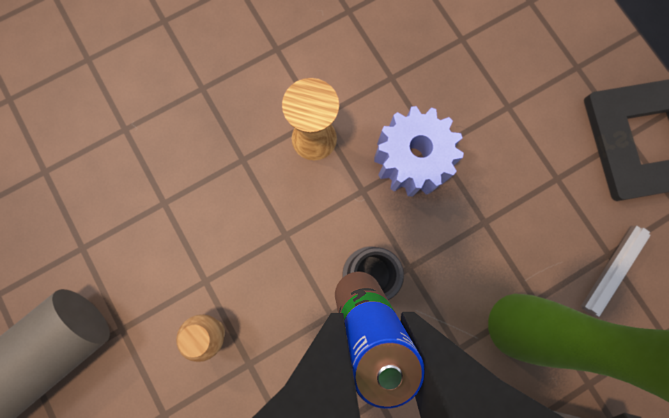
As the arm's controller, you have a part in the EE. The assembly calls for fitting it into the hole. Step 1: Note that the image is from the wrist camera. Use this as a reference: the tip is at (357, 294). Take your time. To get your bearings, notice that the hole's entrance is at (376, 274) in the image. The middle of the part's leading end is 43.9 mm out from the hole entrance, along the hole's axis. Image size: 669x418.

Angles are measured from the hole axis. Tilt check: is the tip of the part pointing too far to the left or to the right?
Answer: left
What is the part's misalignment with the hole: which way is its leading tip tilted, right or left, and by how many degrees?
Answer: Left, 3.1 degrees
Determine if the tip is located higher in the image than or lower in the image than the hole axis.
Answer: Lower
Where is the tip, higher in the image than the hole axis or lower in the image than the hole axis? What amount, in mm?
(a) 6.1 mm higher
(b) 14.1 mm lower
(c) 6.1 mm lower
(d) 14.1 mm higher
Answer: c
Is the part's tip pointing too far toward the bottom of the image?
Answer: No
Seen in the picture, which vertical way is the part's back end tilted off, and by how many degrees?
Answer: Down, 15.6°
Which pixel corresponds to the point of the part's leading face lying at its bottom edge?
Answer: (357, 316)
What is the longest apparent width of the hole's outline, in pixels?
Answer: 41 px
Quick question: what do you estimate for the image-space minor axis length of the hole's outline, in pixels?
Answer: 40 px
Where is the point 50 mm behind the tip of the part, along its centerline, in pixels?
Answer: (388, 375)
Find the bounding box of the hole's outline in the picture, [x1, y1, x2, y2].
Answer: [356, 254, 396, 295]
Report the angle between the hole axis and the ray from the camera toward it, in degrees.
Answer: 6.3 deg
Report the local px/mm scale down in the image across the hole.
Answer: 2.5
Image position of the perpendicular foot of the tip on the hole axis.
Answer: (392, 274)
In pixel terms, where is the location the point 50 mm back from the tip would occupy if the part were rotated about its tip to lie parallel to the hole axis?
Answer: (374, 304)
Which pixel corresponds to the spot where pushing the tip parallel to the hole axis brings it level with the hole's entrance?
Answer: (350, 289)
